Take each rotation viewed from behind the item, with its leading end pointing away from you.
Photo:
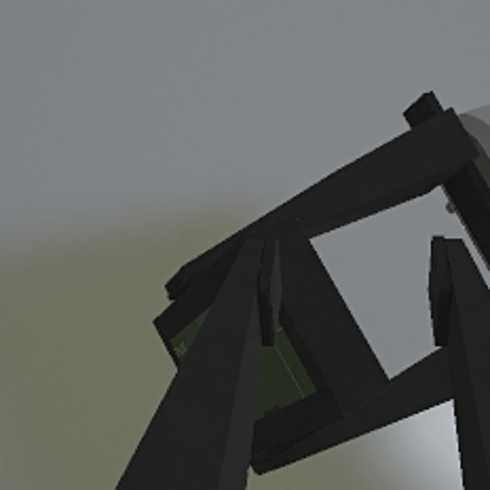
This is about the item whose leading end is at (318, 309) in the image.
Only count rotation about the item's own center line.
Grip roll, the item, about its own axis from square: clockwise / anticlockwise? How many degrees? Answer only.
clockwise, 2°
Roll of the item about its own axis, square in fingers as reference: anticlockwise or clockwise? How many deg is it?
clockwise, 2°
